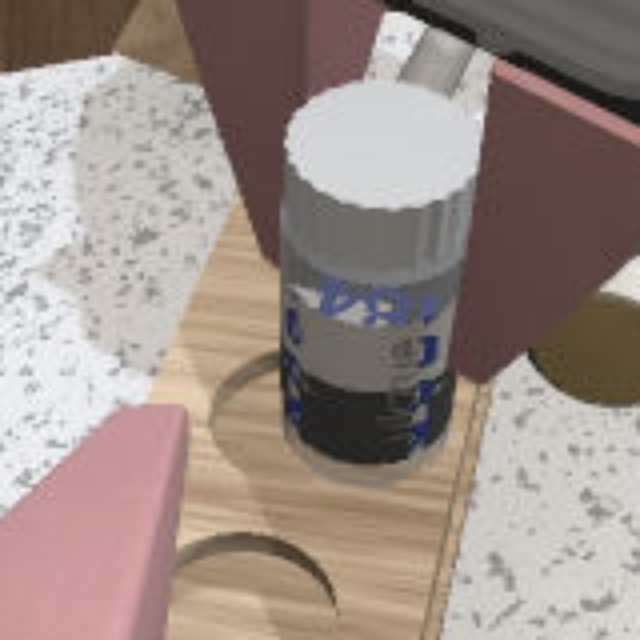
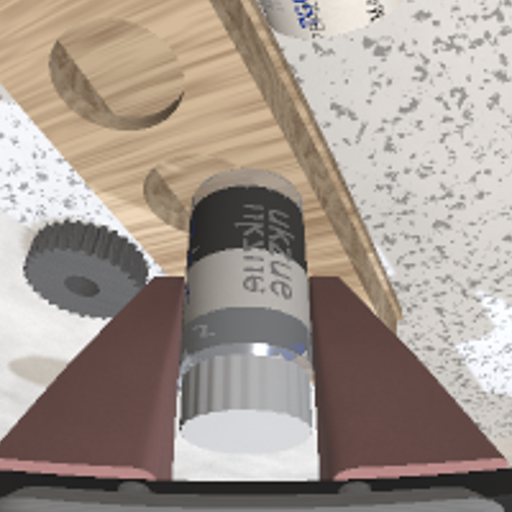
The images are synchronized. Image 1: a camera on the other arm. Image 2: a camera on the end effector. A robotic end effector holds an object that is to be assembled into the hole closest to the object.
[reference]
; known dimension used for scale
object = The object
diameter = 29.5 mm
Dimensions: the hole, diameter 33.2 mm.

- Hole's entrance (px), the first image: (300, 412)
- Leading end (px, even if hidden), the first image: (365, 423)
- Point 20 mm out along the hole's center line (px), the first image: (292, 333)
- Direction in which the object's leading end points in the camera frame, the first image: [-0.08, 0.65, 0.76]
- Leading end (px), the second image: (246, 201)
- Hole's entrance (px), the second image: (202, 198)
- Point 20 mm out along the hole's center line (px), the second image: (190, 255)
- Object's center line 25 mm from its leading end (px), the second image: (246, 278)
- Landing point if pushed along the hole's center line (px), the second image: (247, 194)
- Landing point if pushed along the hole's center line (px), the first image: (366, 433)
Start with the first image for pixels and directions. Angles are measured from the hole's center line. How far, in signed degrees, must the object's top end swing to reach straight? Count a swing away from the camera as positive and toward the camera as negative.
+4°
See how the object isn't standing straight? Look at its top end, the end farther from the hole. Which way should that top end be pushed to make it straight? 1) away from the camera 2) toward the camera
1
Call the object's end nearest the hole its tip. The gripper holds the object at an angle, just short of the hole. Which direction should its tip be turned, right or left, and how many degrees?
Right, 4 degrees
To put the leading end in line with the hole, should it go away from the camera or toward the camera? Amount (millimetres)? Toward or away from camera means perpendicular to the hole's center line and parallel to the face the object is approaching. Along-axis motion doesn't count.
6.2 mm away
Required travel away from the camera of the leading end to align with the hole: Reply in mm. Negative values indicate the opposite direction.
6.2
